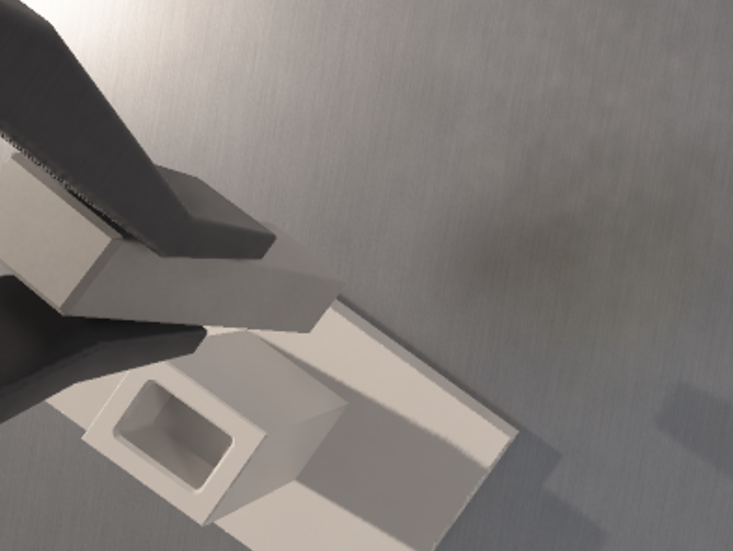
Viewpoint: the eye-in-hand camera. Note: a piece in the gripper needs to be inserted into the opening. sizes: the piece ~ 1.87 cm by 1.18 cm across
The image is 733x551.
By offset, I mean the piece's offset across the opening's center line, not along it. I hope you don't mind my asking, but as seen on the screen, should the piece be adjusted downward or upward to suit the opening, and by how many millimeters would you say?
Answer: Downward, 24 mm
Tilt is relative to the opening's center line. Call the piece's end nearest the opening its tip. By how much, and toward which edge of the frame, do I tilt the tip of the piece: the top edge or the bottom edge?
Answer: 7° toward the top edge
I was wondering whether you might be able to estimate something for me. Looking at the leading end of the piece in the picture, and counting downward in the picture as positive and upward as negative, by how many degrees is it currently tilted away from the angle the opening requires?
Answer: +7°
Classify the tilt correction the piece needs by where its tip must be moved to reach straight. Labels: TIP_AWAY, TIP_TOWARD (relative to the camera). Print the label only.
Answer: TIP_AWAY
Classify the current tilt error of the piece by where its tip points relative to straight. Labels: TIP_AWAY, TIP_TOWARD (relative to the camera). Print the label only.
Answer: TIP_TOWARD
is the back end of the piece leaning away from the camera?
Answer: yes
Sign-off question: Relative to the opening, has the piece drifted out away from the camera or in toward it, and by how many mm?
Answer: In toward the camera, 33 mm
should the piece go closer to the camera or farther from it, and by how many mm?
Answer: farther from the camera, 33 mm
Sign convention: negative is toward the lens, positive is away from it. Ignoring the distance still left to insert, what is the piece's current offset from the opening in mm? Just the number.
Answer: -33
